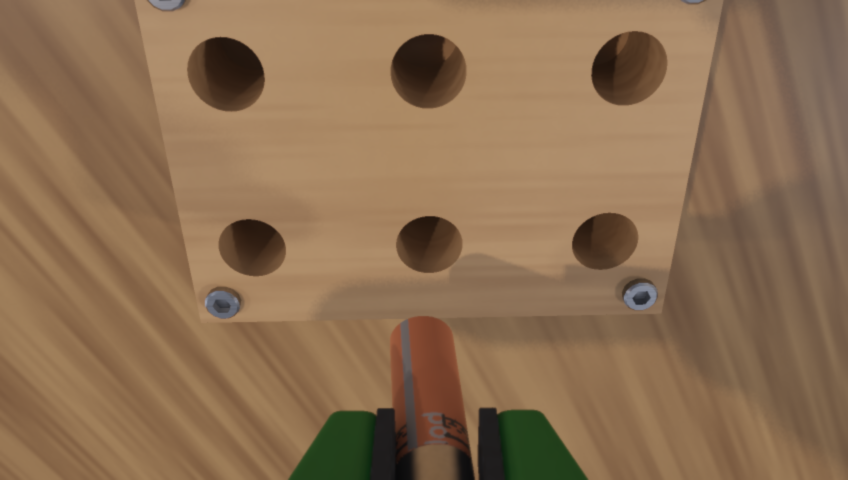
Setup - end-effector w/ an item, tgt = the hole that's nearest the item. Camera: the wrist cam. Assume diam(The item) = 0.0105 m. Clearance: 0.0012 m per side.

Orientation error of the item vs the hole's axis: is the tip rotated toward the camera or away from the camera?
toward
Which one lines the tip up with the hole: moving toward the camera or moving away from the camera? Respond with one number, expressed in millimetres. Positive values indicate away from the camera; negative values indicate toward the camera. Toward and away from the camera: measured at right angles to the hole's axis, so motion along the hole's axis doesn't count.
-3.0
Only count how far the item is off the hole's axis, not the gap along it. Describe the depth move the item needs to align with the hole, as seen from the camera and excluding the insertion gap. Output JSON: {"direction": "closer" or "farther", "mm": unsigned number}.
{"direction": "closer", "mm": 3.0}
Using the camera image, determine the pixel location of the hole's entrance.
(429, 245)
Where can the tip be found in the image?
(421, 339)
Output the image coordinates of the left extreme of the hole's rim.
(396, 246)
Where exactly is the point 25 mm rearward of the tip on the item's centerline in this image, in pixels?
(433, 460)
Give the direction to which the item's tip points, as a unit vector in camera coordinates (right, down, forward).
[-0.07, -0.54, 0.84]
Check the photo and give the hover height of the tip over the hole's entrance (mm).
24.9 mm
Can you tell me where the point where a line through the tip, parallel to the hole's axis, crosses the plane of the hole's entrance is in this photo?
(418, 258)
